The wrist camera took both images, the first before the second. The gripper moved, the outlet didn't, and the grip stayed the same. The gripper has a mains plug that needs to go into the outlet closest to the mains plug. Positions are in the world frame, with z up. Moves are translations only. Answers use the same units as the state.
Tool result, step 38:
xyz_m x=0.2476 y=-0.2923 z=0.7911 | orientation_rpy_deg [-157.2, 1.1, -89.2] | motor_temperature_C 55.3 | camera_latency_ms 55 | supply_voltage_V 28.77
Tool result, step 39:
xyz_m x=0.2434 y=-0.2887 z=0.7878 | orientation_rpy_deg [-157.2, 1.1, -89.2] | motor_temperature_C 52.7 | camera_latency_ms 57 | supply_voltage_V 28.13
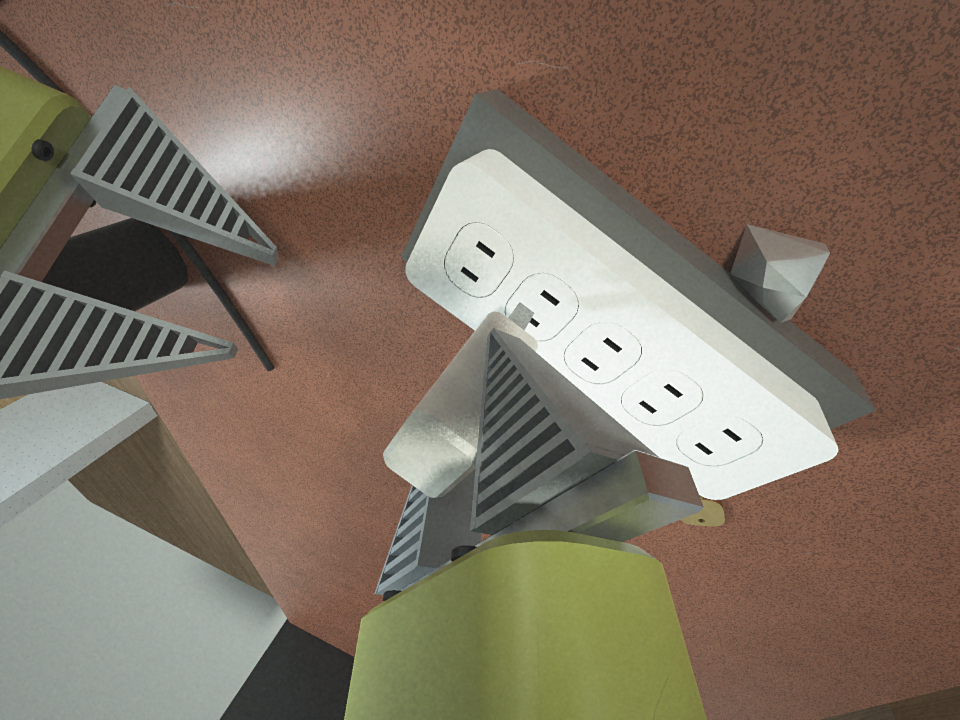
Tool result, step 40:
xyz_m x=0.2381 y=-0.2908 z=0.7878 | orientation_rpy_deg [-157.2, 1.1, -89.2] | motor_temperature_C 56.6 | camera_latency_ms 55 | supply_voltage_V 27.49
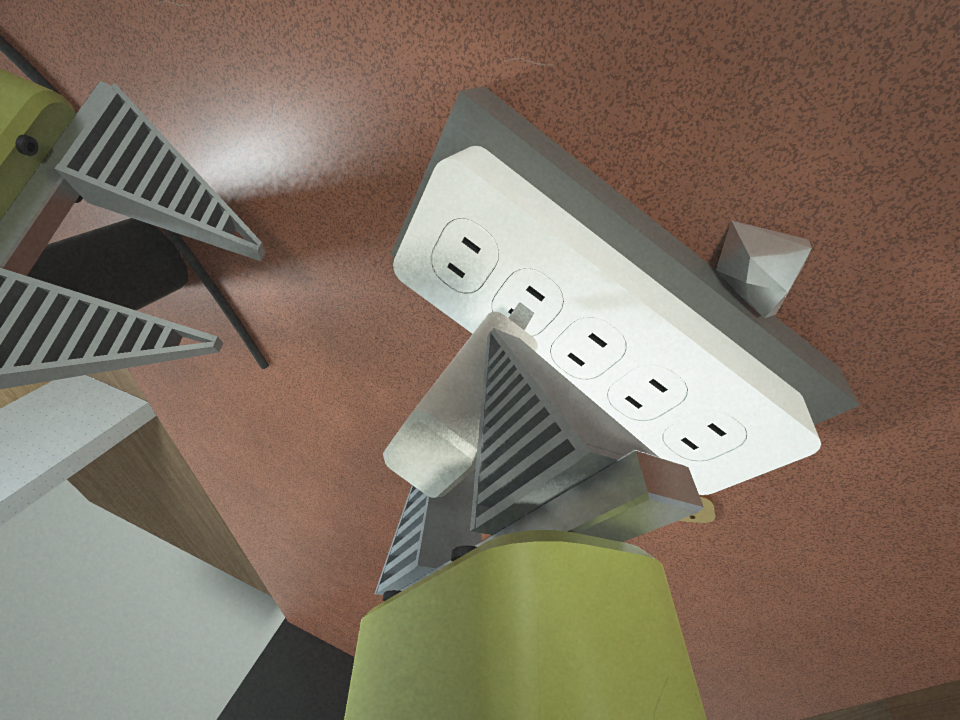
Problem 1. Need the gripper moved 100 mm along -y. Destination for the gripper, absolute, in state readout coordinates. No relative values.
x=0.2381 y=-0.3908 z=0.7878
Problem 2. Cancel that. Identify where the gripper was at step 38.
x=0.2476 y=-0.2923 z=0.7911
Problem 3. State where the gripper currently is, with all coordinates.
x=0.2381 y=-0.2908 z=0.7878
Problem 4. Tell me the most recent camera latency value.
55 ms
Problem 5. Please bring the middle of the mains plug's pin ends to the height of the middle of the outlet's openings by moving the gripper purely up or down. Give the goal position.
x=0.2381 y=-0.2908 z=0.7710
